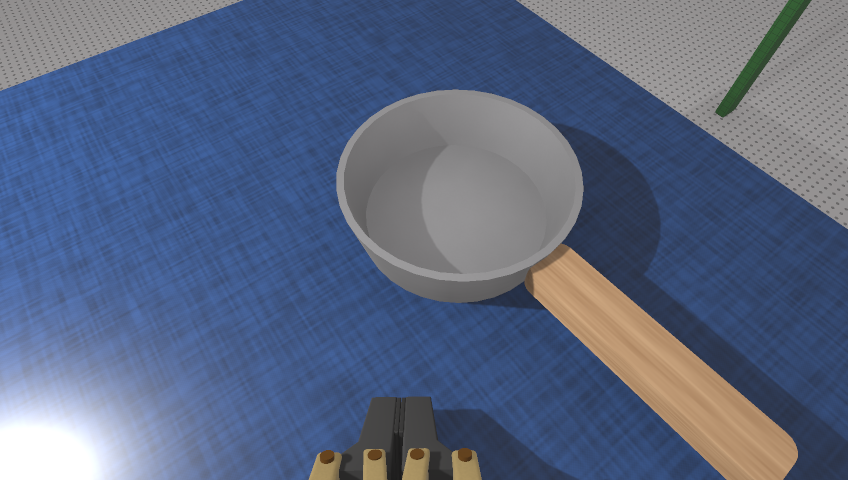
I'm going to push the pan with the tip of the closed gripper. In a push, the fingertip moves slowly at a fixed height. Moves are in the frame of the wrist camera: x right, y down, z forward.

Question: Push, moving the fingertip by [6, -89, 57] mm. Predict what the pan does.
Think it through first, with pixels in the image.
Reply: The push goes from [402, 422] to [418, 205].
In the image, it goes mostly up.
The center of mass is at [470, 214].
The push's line passes left of the center of mass.
Pushing up, left of the center of mass, turns it clockwise.
Answer: It slides, and turns clockwise by about 30° (seen from above).
